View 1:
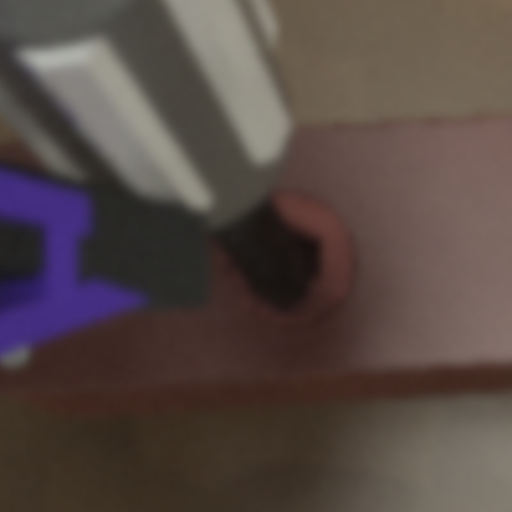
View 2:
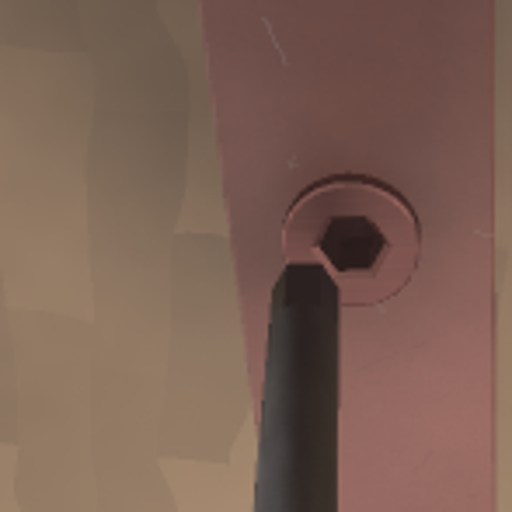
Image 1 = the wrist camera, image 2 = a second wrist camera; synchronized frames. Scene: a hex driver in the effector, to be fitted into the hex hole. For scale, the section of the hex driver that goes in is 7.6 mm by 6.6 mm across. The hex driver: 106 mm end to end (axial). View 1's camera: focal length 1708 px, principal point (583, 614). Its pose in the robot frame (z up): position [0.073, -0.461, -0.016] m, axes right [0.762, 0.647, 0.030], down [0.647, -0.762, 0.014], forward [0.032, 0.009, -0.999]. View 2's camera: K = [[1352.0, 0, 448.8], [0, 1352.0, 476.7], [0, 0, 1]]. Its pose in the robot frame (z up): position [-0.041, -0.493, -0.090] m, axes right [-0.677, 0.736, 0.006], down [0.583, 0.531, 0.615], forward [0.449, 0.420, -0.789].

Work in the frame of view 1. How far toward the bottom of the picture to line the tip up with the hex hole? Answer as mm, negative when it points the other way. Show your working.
Tip at (283, 281), hex hole at (289, 256)
Gap along the axis ≈ 8.6 mm
Pushed straight in, it lands at (293, 293)
Its miss has a component of 37.4 px toward the bottom of the picture
Scale that way ≈ 7.99 px/mm
Offset = 37.4 / 7.99 = 4.7 mm
Answer: -4.7
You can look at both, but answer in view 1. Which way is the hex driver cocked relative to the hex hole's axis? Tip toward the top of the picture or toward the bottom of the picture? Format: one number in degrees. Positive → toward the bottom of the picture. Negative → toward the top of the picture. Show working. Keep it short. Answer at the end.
Tip at (283, 281)
50 mm back along its center line: (200, 152)
If it were straight, that would be at (203, 182)
The difference has a component of 29.9 px toward the top of the picture
At about 11.0 px/mm, that's 29.9 / 11.0 = 2.7 mm
Its back end leans asin(2.7 / 50) = 3° that way, so its tip points toward the bottom of the picture
Answer: 3
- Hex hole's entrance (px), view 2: (351, 248)
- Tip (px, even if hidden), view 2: (305, 287)
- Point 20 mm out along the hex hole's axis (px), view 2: (341, 338)
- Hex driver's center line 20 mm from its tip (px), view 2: (301, 386)
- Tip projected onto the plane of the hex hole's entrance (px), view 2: (311, 250)
